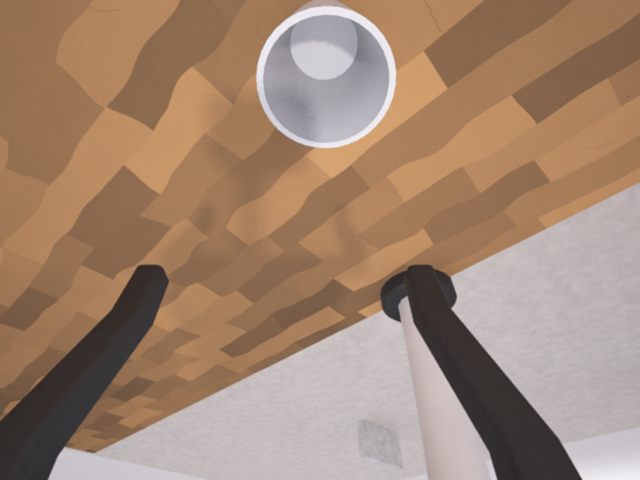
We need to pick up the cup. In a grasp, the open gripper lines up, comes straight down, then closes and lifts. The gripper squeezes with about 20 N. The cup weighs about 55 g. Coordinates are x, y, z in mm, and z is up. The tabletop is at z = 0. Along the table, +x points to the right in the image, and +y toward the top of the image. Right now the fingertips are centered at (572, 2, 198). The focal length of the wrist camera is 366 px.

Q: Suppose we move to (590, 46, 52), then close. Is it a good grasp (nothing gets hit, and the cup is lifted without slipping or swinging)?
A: No.
